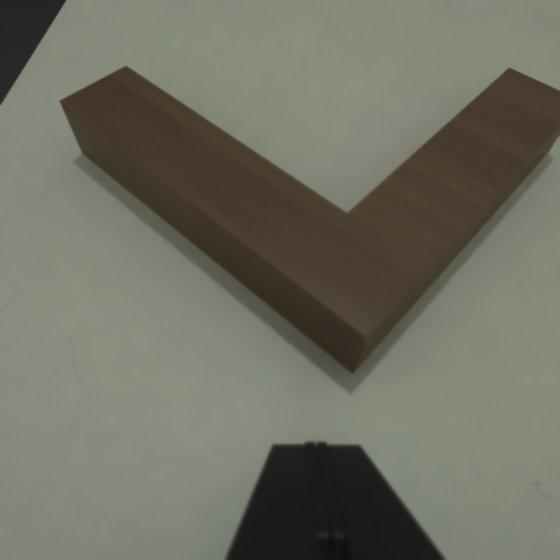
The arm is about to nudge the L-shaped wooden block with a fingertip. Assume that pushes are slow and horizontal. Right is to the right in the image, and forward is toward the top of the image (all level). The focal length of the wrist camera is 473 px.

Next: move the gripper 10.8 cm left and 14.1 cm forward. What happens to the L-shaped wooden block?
It slides along with almost no turn.
